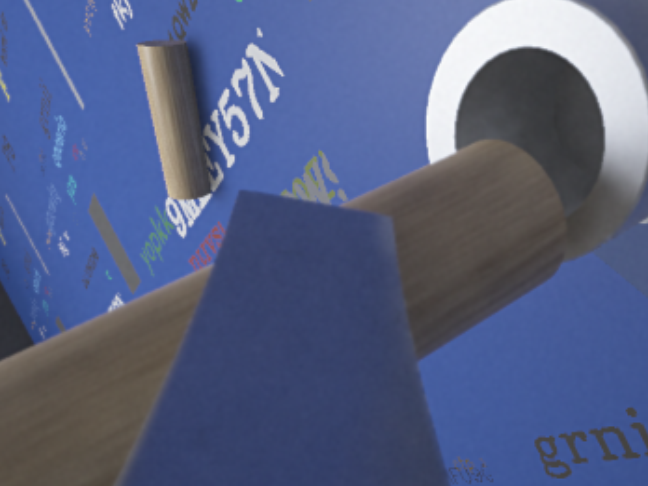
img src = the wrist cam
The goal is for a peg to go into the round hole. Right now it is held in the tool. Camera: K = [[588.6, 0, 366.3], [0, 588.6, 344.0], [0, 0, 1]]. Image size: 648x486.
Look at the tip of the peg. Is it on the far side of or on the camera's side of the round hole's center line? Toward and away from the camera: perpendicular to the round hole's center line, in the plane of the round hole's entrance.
Far side
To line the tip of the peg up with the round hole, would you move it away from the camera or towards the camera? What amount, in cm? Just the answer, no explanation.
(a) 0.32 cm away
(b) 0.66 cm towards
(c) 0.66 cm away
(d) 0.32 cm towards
d
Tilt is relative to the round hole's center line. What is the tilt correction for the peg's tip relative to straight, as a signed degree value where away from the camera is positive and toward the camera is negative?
+11°
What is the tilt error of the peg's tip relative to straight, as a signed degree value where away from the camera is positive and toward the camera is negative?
-11°
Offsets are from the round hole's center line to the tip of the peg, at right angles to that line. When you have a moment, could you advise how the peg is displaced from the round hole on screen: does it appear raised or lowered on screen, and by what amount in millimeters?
Lowered, 8.5 mm
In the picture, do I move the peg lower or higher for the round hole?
Move it higher in the picture.
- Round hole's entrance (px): (522, 142)
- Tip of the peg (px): (503, 216)
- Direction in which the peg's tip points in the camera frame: [0.80, -0.47, 0.38]
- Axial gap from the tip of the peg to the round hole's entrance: 0.50 cm
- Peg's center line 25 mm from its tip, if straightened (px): (377, 275)
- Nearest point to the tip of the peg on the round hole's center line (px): (500, 150)
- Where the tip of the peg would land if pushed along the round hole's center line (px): (524, 207)
